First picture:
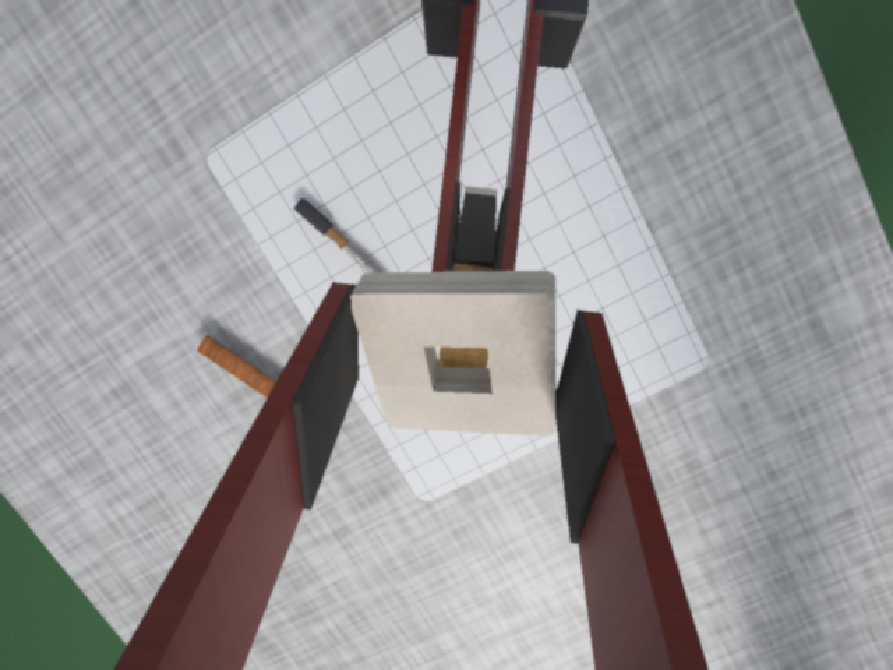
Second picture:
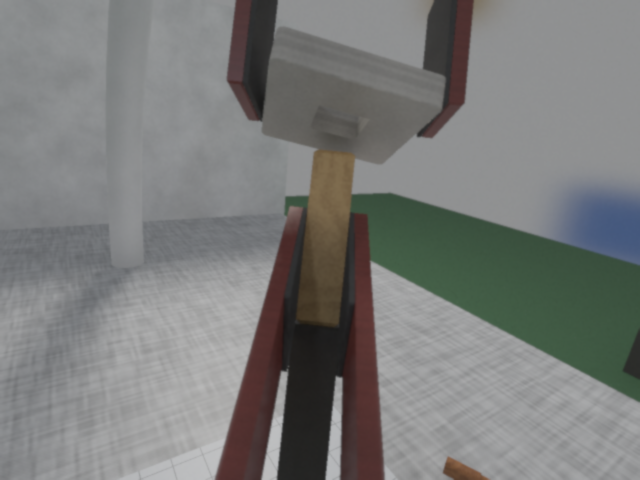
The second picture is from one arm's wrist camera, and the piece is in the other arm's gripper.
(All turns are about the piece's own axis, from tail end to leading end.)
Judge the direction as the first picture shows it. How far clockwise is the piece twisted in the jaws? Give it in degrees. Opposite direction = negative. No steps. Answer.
-11
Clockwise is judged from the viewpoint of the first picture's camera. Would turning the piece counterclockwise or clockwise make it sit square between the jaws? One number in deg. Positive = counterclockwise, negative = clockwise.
-11
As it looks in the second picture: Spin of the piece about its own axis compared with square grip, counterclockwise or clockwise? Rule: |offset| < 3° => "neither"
Clockwise
